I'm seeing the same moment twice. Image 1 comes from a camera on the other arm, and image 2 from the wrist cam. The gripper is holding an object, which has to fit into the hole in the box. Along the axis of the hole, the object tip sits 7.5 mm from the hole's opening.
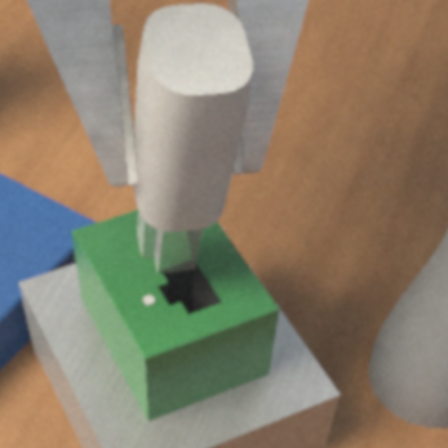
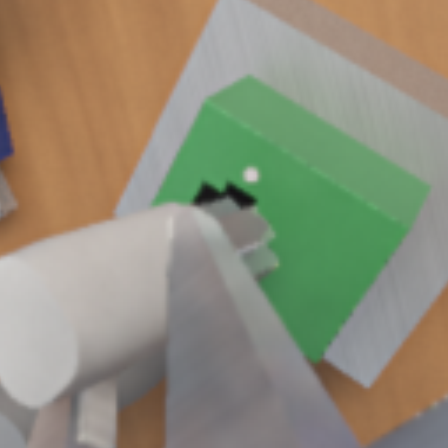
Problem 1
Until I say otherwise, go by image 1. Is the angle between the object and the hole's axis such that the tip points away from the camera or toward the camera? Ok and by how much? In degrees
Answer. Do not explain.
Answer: Away, 12.0°

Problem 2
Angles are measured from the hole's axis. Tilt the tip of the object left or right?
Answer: Right

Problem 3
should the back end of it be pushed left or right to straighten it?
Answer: left

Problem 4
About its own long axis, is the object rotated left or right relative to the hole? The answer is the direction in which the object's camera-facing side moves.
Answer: Left

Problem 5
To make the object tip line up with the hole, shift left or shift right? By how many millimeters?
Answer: Right, 3.8 mm

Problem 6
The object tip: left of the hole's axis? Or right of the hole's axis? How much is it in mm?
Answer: Left, 3.8 mm

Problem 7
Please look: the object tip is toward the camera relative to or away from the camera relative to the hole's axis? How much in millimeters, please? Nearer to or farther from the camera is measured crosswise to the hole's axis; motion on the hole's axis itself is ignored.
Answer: Away, 3.2 mm

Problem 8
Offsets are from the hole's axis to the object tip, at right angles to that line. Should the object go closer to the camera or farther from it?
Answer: Closer
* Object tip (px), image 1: (170, 243)
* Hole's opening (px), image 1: (191, 286)
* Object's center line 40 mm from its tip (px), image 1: (194, 73)
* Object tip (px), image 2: (241, 243)
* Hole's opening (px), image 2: (226, 219)
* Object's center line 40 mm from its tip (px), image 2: (48, 320)
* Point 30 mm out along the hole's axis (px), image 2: (141, 299)
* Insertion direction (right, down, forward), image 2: [0.43, -0.28, 0.86]
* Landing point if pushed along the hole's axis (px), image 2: (257, 225)
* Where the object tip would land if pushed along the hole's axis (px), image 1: (170, 273)

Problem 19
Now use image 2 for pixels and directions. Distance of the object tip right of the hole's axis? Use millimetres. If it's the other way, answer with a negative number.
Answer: +5.0

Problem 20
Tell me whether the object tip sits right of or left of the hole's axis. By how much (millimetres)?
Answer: Right, 5.0 mm

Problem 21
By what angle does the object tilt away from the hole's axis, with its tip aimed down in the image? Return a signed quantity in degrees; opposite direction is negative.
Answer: +6.1

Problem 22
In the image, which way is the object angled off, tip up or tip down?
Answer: Tip down
